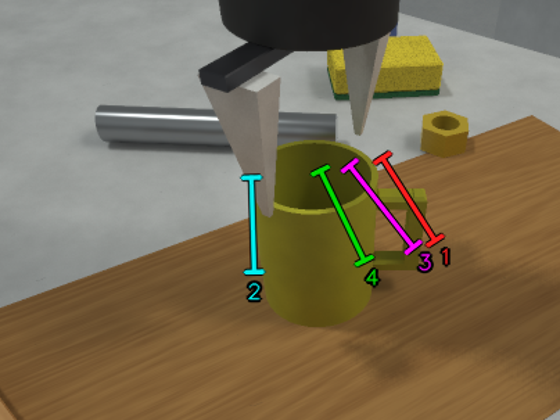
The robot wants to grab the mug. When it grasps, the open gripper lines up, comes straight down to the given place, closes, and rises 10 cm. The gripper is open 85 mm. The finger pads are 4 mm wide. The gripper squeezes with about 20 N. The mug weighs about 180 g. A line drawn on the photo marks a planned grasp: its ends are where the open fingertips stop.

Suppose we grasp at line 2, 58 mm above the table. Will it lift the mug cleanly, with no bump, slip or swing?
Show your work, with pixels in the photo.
Open fingertips: (251, 177) and (254, 272)
Way in: clear.
The fingers overlap it by 27 mm from their tips.
They meet a corner or a slope.
That's too steep for friction to hold.
Answer: No.
